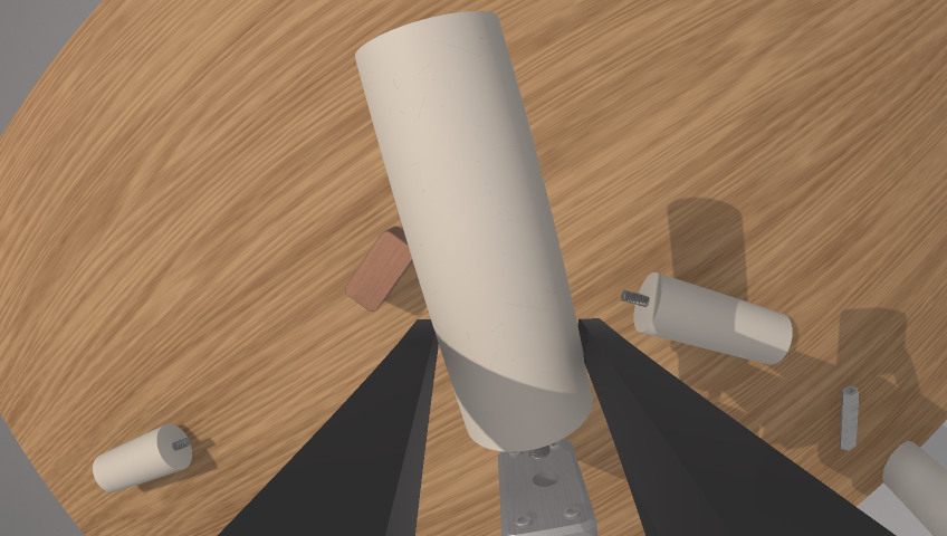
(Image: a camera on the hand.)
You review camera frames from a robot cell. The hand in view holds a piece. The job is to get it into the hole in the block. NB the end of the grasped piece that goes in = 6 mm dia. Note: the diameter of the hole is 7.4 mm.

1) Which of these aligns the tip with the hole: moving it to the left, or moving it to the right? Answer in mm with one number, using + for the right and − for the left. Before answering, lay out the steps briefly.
Tip at (539, 452), hole at (546, 478)
Gap along the axis ≈ 7.0 mm
Pushed straight in, it lands at (543, 473)
Its miss has a component of 2.0 px to the left
Scale that way ≈ 3.67 px/mm
Offset = 2.0 / 3.67 = 0.5 mm
=> +0.5

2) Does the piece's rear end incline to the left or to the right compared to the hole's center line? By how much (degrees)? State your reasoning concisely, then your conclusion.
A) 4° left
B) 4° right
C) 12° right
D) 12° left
Tip at (539, 452)
50 mm back along its center line: (494, 281)
If it were straight, that would be at (509, 272)
The difference has a component of 15.7 px to the left
At about 4.32 px/mm, that's 15.7 / 4.32 = 3.6 mm
Its rear end leans asin(3.6 / 50) = 4° that way, so its tip points to the right
=> A

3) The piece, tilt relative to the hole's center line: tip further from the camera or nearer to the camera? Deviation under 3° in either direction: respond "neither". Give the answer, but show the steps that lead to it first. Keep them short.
Tip at (539, 452)
50 mm back along its center line: (494, 281)
If it were straight, that would be at (509, 272)
The difference has a component of 4.6 px nearer to the camera
At about 0.86 px/mm, that's 4.6 / 0.86 = 5.3 mm
Its rear end leans asin(5.3 / 50) = 6° that way, so its tip points further from the camera
=> further

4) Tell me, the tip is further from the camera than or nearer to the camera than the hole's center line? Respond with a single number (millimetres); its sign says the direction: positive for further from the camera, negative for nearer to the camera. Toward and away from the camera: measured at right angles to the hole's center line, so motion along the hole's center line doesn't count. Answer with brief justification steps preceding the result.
Tip at (539, 452), hole at (546, 478)
Gap along the axis ≈ 7.0 mm
Pushed straight in, it lands at (543, 473)
Its miss has a component of 5.9 px further from the camera
Scale that way ≈ 2.06 px/mm
Offset = 5.9 / 2.06 = 2.9 mm
=> +2.9
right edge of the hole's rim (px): (559, 476)
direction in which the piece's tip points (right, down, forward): [0.26, 0.93, 0.27]
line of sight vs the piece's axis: 51°
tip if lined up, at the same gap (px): (542, 457)
